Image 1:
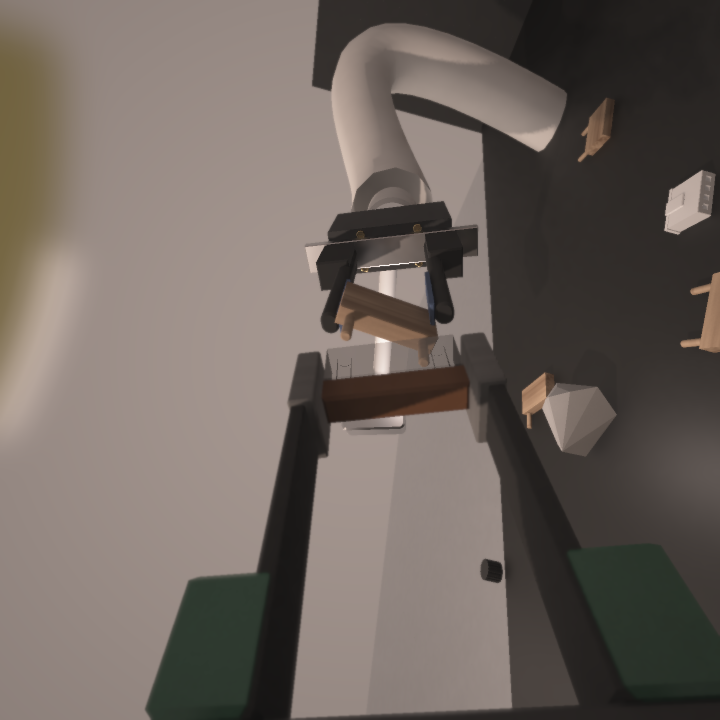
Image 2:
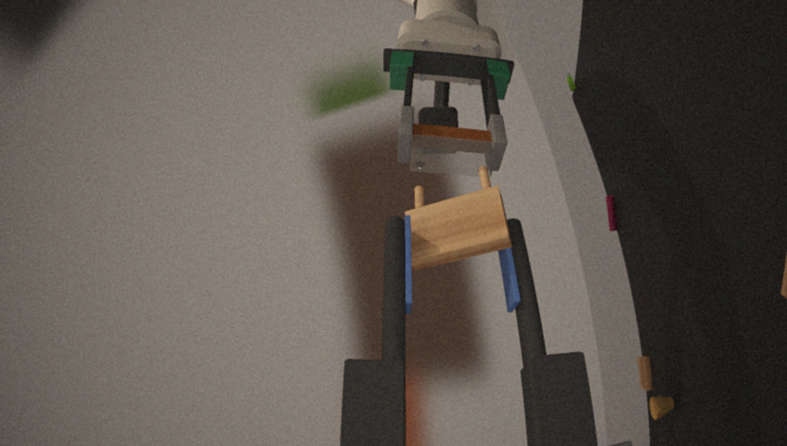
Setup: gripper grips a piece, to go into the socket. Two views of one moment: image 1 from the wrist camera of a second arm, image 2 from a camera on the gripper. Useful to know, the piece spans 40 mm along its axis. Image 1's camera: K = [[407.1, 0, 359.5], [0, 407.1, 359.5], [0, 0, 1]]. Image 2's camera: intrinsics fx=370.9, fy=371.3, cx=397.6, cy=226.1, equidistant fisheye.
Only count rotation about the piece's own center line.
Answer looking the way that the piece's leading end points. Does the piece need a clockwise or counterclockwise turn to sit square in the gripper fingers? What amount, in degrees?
Clockwise, 26°
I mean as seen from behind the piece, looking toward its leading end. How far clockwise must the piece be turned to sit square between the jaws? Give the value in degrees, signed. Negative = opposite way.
+26
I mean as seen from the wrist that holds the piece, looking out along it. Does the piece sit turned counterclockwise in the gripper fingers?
Yes
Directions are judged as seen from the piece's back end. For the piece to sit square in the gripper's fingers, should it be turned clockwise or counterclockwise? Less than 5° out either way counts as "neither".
Clockwise
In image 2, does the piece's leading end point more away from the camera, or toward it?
Away
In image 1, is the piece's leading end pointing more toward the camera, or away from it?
Toward
